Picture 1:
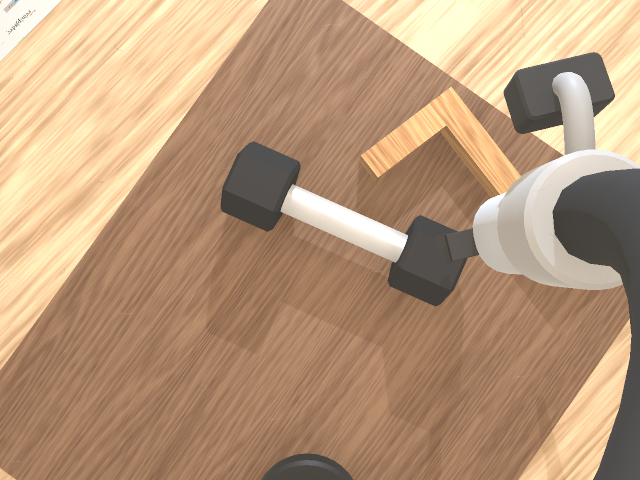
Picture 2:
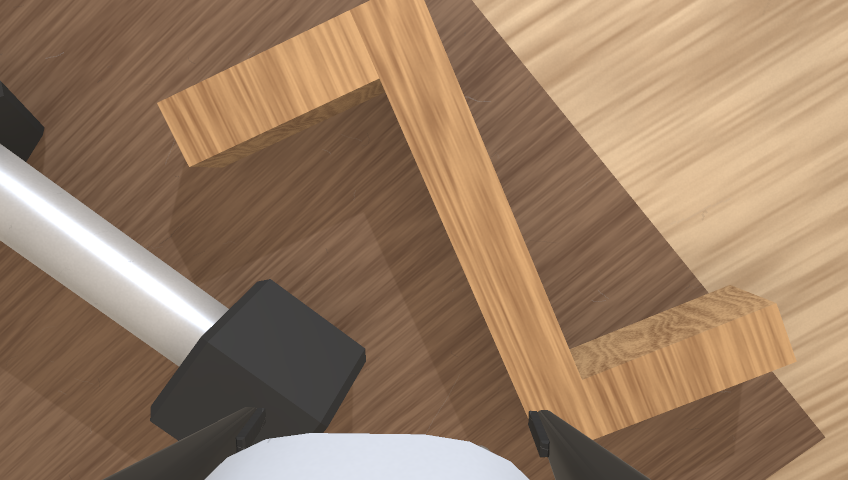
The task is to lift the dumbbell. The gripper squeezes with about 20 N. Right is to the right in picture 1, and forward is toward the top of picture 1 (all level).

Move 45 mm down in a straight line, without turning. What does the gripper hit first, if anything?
The dumbbell
